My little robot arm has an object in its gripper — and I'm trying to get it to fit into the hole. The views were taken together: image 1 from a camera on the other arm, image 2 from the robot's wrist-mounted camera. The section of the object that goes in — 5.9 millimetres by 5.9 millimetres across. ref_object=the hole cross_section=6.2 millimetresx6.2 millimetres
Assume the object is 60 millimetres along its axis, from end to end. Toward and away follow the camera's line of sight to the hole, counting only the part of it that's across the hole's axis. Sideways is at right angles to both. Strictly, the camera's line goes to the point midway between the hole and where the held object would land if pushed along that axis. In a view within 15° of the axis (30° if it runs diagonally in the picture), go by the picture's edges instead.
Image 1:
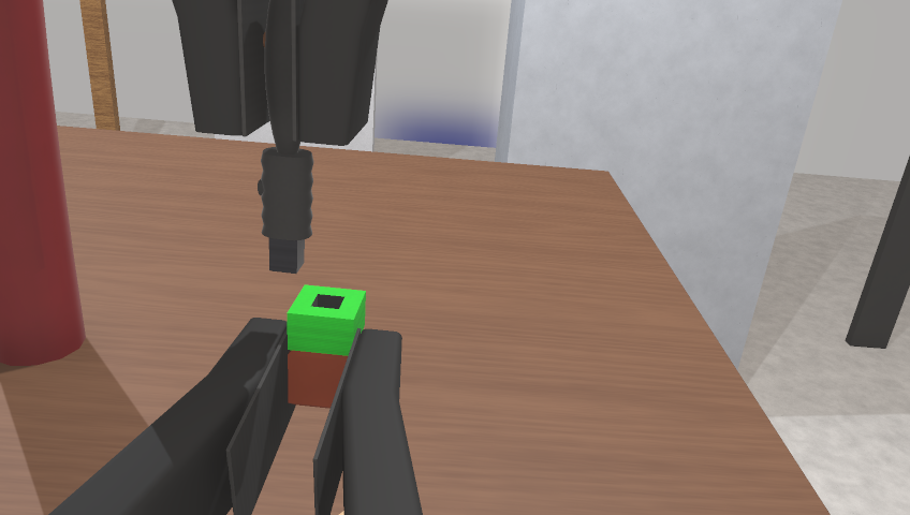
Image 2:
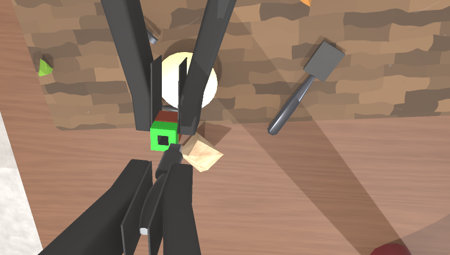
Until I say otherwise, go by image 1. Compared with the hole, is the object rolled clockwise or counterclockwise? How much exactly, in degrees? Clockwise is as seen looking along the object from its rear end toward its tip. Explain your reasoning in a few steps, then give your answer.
Across its tip, its midline runs from (273, 265) to (300, 268)
Matched to the hole, that would run from (273, 265) to (300, 268)
So it's rolled about 0°
Final answer: 0°
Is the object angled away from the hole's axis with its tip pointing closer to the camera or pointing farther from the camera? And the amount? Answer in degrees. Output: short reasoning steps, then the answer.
If it were straight, the object would be seen about 66° from end-on
It's seen about 66° from end-on
Its rear end leans 66 - 66 = 0°
Final answer: 0°
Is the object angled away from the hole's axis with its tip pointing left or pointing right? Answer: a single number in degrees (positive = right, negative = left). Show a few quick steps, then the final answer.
Tip at (287, 267)
50 mm back along its center line: (288, 24)
If it were straight, that would be at (283, 24)
The difference has a component of 4.7 px right
At about 5.48 px/mm, that's 4.7 / 5.48 = 0.9 mm
Its rear end leans asin(0.9 / 50) = 1° that way, so its tip points left
Final answer: -1
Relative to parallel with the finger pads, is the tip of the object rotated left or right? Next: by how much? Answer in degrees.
Left, 1°
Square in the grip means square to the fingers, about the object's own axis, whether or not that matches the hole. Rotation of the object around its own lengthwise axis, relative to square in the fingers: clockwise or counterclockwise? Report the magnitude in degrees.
0°
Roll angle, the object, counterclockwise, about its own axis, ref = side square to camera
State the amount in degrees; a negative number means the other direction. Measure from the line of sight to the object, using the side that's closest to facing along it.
-16
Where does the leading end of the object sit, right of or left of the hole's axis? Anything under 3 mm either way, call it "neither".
Left
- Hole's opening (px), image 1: (328, 301)
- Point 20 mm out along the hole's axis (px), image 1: (329, 216)
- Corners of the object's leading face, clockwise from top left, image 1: (277, 260), (304, 263), (296, 274), (269, 271)
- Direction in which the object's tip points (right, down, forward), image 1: [-0.10, 0.92, 0.38]
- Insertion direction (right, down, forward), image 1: [-0.08, 0.92, 0.39]
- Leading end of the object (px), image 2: (176, 148)
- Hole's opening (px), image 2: (163, 140)
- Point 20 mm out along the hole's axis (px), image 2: (154, 160)
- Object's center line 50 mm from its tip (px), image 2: (151, 212)
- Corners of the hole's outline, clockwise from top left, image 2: (157, 135), (168, 136), (168, 145), (157, 144)
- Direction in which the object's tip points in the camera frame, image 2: [0.08, -0.48, 0.87]
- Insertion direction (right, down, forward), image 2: [0.07, -0.48, 0.88]
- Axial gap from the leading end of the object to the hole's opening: 7.6 mm
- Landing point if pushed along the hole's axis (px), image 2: (178, 140)
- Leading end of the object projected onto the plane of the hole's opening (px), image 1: (287, 298)
